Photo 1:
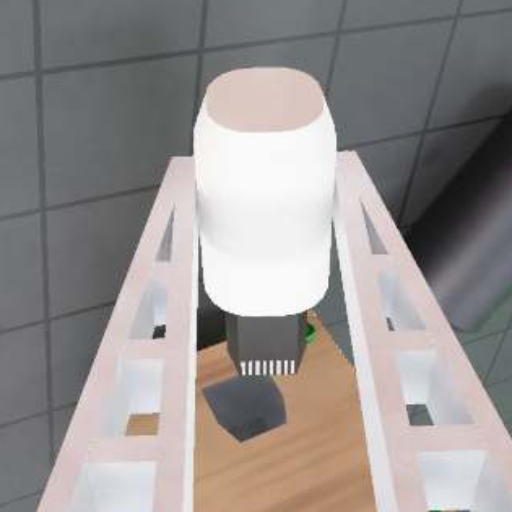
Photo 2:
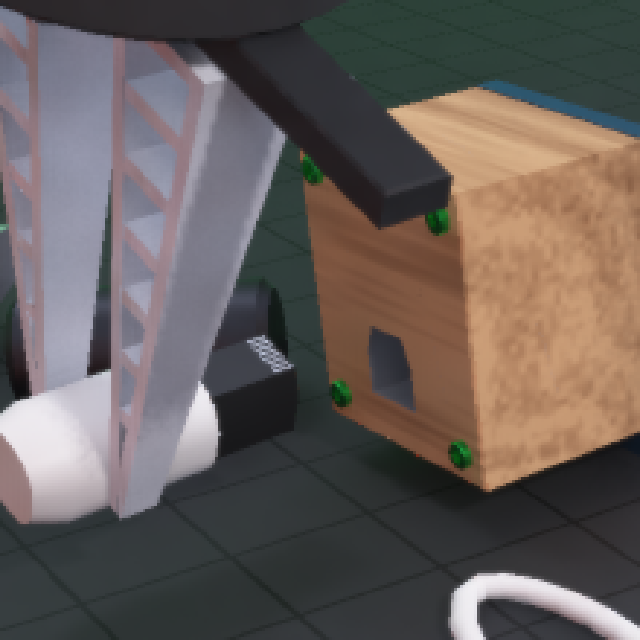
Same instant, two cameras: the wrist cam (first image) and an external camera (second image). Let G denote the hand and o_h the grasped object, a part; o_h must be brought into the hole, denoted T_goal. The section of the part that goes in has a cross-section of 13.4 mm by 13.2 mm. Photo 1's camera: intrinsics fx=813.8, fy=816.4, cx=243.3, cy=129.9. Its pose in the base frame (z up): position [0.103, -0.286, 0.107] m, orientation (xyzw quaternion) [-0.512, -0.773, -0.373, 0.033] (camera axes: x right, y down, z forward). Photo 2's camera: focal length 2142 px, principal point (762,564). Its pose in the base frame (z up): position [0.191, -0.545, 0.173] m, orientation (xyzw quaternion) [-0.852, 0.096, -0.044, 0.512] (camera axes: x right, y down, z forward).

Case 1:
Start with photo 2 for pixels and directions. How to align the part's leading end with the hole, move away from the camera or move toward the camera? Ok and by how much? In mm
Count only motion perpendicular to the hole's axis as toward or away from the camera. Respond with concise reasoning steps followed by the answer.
Photo 2: tip at (276,378), hole at (390,367)
Photo 1: tip at (266,343), hole at (248,403)
Let g be the gap along the axis, d the offset away from photo 2's camera, and s the offset downward in photo 2
s ≈ -4.4 mm
In photo 2 it looks 19.0 mm out along the axis: 0.88 g + 0.48 d = 19.0
In photo 1 it looks 2.7 mm across the axis (right is positive): 0.6 d - 0.8 s = 2.7
Solving: g = 22.3 mm, d = -1.4 mm
Answer: 1.4 mm away
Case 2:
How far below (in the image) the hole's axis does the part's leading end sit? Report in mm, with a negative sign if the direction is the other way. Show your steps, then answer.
Tip at (276,378), hole at (390,367)
Gap along the axis ≈ 22.4 mm
Pushed straight in, it lands at (385,343)
Its miss has a component of 24.9 px up in the image
Scale that way ≈ 5.62 px/mm
Offset = 24.9 / 5.62 = 4.4 mm
Answer: -4.4
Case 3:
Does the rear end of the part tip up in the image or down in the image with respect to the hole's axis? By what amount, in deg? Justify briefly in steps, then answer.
Tip at (276,378)
50 mm back along its center line: (10,473)
If it were straight, that would be at (4,467)
The difference has a component of 7.9 px down in the image
At about 6.36 px/mm, that's 7.9 / 6.36 = 1.2 mm
Its rear end leans asin(1.2 / 50) = 1° that way, so its tip points up in the image
Answer: 1° down
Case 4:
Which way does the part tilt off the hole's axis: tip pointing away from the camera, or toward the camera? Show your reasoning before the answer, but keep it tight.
If it were straight, the part would be seen about 64° from end-on
It's seen about 62° from end-on
Its rear end leans 64 - 62 = 2° toward the camera, so its tip points away from the camera
Answer: away
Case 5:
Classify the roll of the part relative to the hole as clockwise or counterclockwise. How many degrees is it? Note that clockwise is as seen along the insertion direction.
24° clockwise
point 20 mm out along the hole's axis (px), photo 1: (250,334)
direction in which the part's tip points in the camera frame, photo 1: [0.02, 0.80, 0.60]
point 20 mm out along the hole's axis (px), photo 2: (294,399)
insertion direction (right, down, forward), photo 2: [0.74, -0.33, 0.59]
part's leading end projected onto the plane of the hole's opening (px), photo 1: (262,421)
